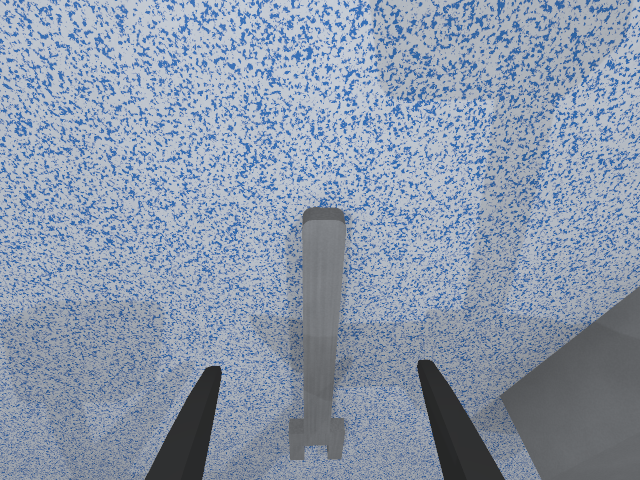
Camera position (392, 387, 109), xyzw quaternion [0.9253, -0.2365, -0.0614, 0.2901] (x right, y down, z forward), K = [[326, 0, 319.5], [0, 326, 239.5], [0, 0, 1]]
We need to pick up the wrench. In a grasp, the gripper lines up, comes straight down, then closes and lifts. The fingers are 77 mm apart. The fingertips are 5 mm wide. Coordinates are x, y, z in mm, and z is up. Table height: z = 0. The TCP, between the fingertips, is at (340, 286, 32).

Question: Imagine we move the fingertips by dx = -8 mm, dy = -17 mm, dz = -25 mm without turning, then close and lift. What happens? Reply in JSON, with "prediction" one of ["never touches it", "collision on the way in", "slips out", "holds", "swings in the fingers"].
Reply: {"prediction": "holds"}

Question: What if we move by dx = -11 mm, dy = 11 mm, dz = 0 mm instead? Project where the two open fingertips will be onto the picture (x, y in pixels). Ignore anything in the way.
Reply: (179, 362) and (380, 356)

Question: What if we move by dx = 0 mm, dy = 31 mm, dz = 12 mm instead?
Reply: (149, 350) and (396, 343)

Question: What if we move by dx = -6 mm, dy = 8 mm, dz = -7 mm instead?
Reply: (201, 346) and (392, 340)

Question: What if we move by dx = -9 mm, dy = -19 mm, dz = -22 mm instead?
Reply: (241, 355) and (400, 350)

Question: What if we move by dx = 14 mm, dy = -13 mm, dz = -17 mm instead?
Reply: (272, 340) and (446, 335)
